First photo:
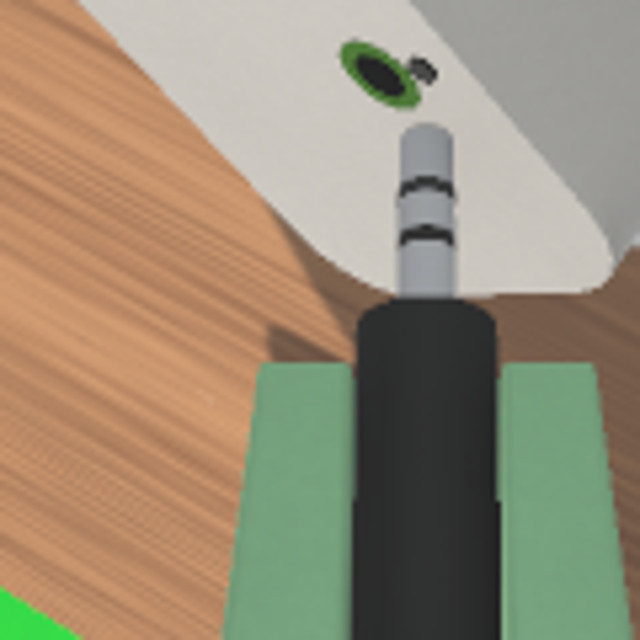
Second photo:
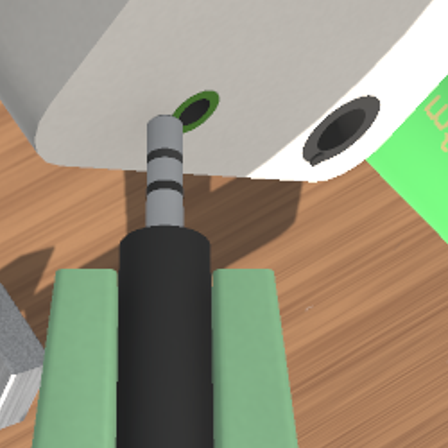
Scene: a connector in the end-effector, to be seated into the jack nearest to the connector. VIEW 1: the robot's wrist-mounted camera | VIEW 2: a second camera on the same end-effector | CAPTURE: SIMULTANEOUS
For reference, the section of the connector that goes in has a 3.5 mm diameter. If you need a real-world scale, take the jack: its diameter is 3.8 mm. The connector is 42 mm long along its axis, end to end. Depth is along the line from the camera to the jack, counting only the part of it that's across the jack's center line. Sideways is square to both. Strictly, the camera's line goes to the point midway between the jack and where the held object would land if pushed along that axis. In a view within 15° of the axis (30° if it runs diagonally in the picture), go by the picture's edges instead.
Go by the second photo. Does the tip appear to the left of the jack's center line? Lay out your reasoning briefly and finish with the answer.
Tip at x=164, y=121, jack at x=194, y=112
Gap along the axis ≈ 0.8 mm
Pushed straight in, it lands at x=160, y=115
Its miss has a component of 28.7 px to the left
Scale that way ≈ 10.1 px/mm
Offset = 28.7 / 10.1 = 2.8 mm
Answer: Yes

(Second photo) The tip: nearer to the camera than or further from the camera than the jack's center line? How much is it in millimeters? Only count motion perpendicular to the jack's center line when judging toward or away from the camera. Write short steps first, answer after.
The second photo: tip at x=164, y=121, jack at x=194, y=112
The first photo: tip at x=426, y=134, jack at x=380, y=75
Let g be the gap along the axis, d the offset away from the second photo's camera, and s the offset to the right in the second photo
s ≈ -2.8 mm
In the second photo it looks -1.0 mm out along the axis: 0.88 g + 0.47 d + 0.01 s = -1.0
In the first photo it looks 1.1 mm out along the axis: 0.89 g - 0.35 d + 0.3 s = 1.1
Solving: g = 0.8 mm, d = -3.5 mm
Answer: 3.5 mm nearer
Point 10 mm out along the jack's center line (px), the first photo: x=292, y=191
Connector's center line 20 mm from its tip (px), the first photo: x=426, y=418
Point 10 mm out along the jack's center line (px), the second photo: x=249, y=184
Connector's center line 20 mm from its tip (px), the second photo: x=164, y=305
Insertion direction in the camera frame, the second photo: [-0.53, -0.75, 0.40]
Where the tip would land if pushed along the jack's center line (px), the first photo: x=433, y=125

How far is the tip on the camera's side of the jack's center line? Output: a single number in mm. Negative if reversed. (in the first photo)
-1.0
